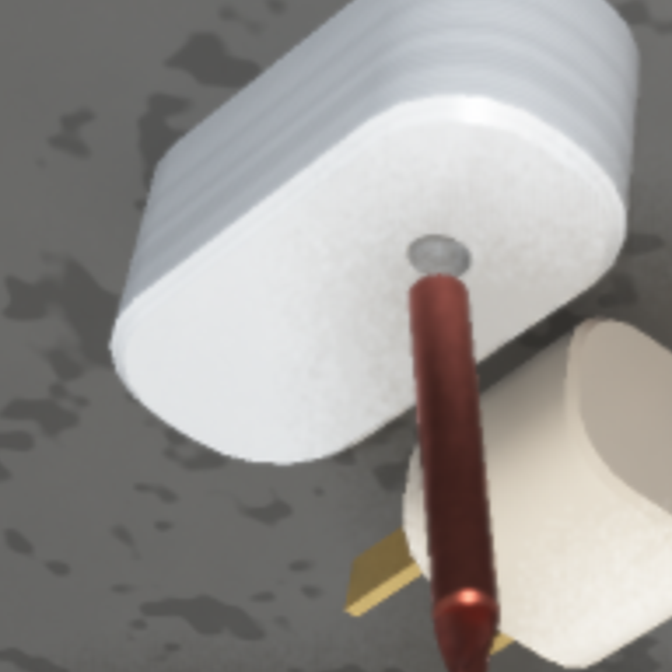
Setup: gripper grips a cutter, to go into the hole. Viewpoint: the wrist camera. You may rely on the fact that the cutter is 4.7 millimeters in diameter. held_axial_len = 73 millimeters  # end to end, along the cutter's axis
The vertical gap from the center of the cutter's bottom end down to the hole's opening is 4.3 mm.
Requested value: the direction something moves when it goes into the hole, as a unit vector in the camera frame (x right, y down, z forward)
[0.00, -0.78, 0.63]

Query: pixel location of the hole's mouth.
(439, 259)

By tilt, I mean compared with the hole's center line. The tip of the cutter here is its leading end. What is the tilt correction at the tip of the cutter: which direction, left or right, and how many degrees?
Right, 9.6°

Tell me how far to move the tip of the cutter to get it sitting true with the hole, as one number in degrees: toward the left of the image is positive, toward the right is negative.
-9.6°

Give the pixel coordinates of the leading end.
(437, 291)

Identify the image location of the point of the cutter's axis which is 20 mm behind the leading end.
(454, 483)

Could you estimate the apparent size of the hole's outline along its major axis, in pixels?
64

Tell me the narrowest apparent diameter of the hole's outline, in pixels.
44

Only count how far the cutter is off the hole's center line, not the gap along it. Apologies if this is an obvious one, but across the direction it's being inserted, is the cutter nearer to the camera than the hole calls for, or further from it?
nearer

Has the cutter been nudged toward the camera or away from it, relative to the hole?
Toward it

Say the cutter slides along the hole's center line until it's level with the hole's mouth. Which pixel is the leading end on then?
(443, 253)

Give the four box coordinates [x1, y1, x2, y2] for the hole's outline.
[407, 236, 470, 281]

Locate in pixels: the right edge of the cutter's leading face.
(462, 292)
